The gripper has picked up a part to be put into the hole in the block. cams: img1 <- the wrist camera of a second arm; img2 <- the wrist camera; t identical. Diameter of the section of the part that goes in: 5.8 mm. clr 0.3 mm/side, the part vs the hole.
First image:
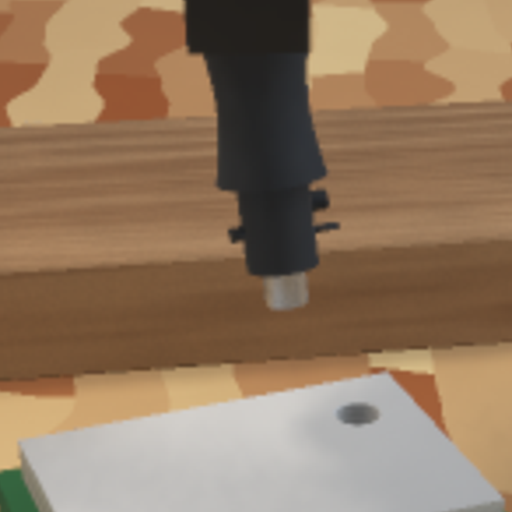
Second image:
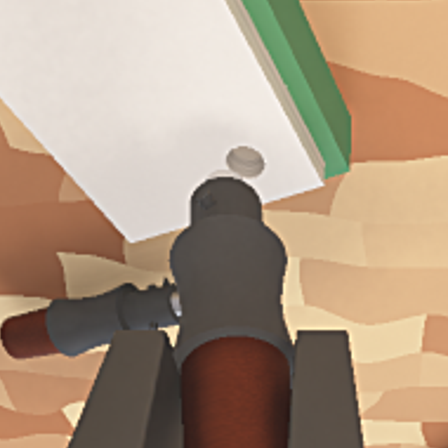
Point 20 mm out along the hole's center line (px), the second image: [232, 249]
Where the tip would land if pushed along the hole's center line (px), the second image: [236, 112]
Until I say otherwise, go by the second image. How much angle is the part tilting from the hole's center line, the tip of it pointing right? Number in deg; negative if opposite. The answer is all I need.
-7.4
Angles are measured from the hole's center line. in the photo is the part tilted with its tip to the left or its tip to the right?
left
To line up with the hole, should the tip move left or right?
Right
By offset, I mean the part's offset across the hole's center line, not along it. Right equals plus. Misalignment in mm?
-2.6 mm
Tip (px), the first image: [287, 303]
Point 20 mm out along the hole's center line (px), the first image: [357, 281]
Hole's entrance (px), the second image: [245, 162]
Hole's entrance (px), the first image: [357, 413]
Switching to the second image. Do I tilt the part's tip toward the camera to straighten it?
Yes.
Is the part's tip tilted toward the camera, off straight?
No.
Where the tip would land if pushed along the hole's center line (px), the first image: [290, 414]
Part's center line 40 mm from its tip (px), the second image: [237, 402]
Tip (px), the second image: [224, 186]
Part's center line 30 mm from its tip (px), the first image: [258, 74]
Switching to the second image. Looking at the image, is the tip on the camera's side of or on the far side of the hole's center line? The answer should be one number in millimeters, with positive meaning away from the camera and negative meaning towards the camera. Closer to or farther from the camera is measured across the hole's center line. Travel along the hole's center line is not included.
-9.2
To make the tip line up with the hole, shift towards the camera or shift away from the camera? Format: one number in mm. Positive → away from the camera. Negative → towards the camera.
9.2
